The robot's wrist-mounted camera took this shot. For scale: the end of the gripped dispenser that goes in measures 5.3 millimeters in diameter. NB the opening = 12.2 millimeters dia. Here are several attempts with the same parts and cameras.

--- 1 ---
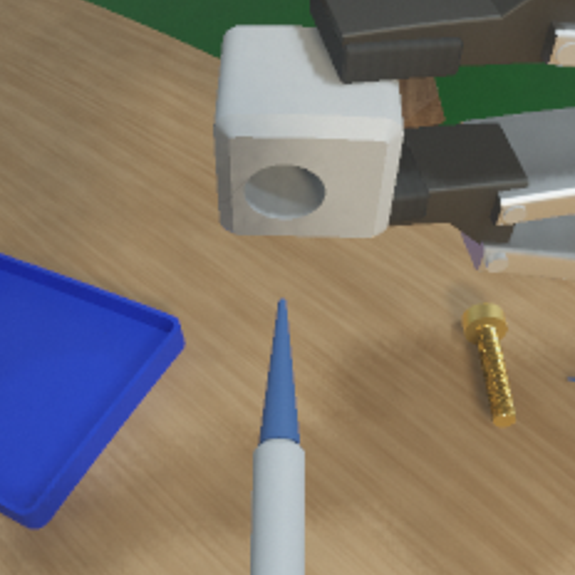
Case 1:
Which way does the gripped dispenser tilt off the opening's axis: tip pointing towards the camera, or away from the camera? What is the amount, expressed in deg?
0 degrees
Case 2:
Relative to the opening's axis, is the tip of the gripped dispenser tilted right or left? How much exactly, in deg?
0 degrees
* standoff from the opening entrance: 20.7 mm

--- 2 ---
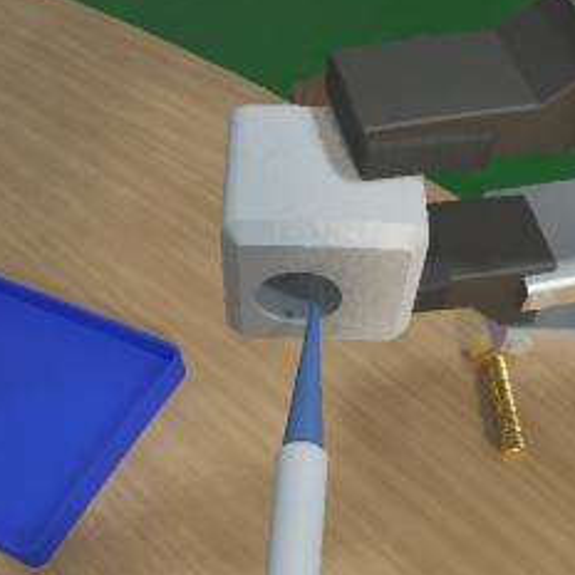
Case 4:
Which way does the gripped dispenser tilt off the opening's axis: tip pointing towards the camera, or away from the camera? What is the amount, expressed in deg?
away, 2 degrees
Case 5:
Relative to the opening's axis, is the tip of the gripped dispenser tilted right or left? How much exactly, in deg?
right, 4 degrees
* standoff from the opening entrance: 0.6 mm
